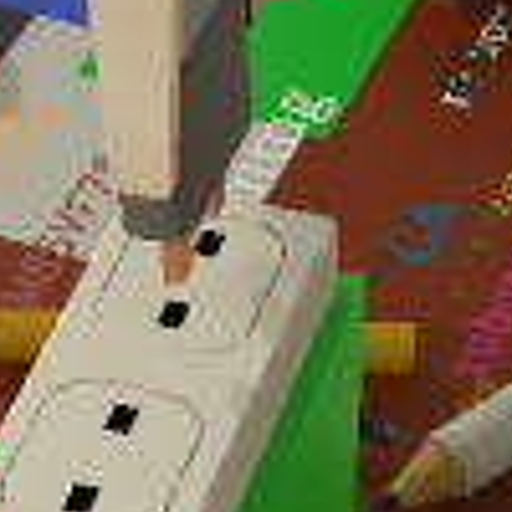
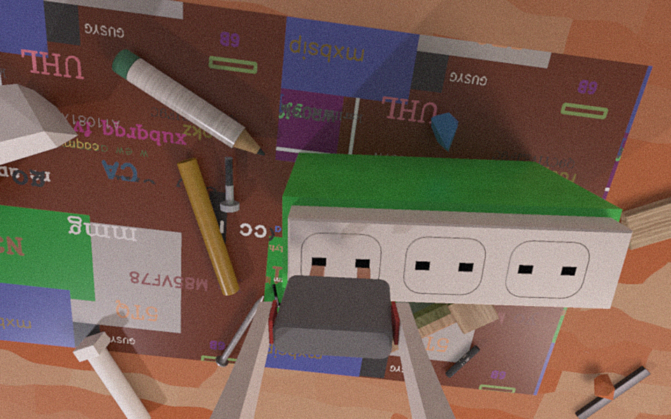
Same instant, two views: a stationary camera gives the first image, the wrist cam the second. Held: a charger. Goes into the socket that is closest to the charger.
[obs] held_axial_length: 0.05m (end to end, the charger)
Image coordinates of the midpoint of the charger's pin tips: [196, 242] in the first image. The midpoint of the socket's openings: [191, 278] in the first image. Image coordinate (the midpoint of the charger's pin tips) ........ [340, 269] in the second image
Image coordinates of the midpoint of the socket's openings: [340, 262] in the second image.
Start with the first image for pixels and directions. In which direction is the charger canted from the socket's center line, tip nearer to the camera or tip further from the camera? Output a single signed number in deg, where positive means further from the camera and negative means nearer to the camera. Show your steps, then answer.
Tip at [196, 242]
30 mm back along its center line: [183, 113]
If it were straight, that would be at [193, 122]
The difference has a component of 10.6 px further from the camera
At about 3.39 px/mm, that's 10.6 / 3.39 = 3.1 mm
Its back end leans asin(3.1 / 30) = 6° that way, so its tip points nearer to the camera
Final answer: -6
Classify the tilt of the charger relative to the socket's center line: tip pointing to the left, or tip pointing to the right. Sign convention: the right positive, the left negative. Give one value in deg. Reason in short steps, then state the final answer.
Tip at [196, 242]
30 mm back along its center line: [183, 113]
If it were straight, that would be at [193, 122]
The difference has a component of 10.4 px to the left
At about 5.28 px/mm, that's 10.4 / 5.28 = 2.0 mm
Its back end leans asin(2.0 / 30) = 4° that way, so its tip points to the right
Final answer: +4
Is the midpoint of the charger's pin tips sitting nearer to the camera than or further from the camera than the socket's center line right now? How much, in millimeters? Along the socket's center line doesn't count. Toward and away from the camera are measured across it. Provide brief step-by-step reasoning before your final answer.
The first image: tip at [196, 242], socket at [191, 278]
The second image: tip at [340, 269], socket at [340, 262]
Let g be the gap along the axis, d the offset away from the first image's camera, and s the offset to the right in the first image
s ≈ 1.0 mm
In the first image it looks 7.0 mm out along the axis: 0.74 g + 0.67 d = 7.0
In the second image it looks 0.0 mm across the axis (right is positive): -0.96 d - 0.28 s = 0.0
Solving: g = 9.7 mm, d = -0.3 mm
Final answer: 0.3 mm nearer
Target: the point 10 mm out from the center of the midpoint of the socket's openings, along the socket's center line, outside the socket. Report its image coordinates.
[190, 241]
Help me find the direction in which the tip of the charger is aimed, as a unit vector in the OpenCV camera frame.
[0.11, 0.71, 0.70]
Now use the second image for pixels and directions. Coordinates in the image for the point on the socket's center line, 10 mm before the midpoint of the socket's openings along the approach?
[340, 272]
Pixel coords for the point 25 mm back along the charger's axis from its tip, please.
[336, 301]
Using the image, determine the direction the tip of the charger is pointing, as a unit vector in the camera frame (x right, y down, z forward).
[0.08, -0.42, 0.90]
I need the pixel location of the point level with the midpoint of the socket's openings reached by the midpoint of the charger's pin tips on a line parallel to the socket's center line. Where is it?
[340, 260]
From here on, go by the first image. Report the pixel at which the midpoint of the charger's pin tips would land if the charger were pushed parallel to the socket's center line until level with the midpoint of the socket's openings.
[196, 279]
